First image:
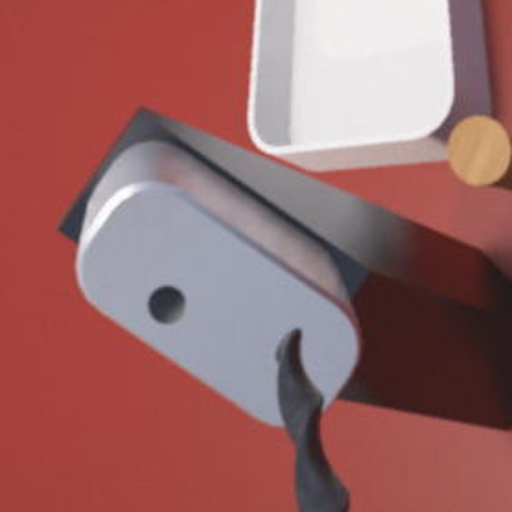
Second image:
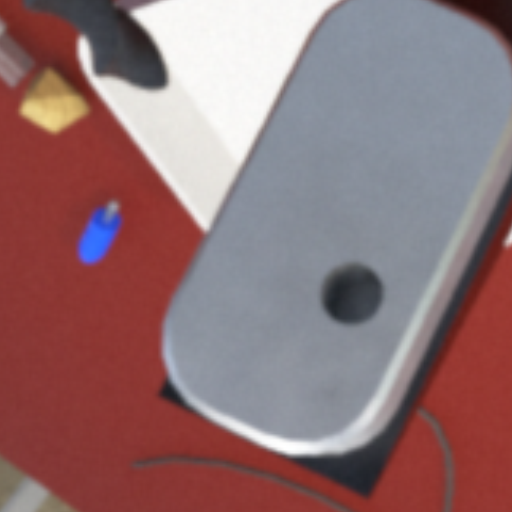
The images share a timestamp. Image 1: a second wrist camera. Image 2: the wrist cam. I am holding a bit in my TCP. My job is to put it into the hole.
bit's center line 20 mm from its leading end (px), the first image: (308, 434)
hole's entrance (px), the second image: (351, 293)
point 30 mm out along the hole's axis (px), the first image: (165, 403)
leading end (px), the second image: (138, 72)

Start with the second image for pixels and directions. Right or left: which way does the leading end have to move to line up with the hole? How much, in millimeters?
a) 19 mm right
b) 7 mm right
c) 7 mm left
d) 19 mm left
a
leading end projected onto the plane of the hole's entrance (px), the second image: (218, 160)

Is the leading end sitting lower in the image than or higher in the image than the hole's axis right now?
higher

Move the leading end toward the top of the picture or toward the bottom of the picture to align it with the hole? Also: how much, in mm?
down, 18 mm
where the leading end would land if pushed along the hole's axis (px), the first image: (263, 234)
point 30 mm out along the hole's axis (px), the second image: (321, 256)
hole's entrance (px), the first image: (167, 305)
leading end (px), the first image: (288, 346)

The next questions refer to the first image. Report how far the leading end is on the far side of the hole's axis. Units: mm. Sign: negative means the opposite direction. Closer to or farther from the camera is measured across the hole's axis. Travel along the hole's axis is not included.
-13

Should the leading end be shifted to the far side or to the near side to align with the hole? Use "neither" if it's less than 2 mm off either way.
far side
